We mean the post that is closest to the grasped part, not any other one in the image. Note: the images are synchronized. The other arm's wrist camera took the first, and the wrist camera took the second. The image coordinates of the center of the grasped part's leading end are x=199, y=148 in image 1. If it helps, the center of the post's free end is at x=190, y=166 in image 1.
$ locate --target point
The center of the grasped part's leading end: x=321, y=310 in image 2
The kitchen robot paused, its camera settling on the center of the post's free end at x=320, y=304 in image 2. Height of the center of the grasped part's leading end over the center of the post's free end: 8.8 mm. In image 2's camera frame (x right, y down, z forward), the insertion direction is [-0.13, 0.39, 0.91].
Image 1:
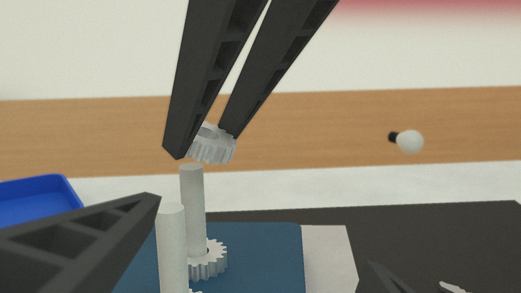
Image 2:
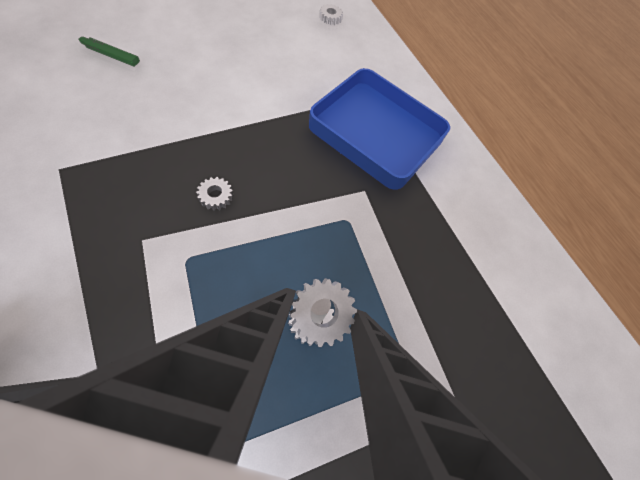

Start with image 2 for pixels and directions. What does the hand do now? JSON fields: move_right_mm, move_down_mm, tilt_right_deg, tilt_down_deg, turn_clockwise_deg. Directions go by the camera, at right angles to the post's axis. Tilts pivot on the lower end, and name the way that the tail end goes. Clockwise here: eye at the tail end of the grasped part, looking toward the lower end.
{"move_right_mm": 0.3, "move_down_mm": -4.8, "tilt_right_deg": -4, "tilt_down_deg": -21, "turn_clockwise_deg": 0}
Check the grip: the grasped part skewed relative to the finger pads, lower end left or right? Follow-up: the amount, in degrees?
7° left
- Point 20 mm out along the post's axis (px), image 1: x=188, y=121
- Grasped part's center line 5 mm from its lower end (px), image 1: x=203, y=137
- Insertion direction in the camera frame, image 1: [0.01, 0.96, 0.28]
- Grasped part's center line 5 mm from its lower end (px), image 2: x=323, y=312
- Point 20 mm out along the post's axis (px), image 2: x=325, y=293
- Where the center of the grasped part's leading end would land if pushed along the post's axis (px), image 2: x=319, y=314
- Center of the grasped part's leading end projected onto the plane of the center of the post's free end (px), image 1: x=200, y=167
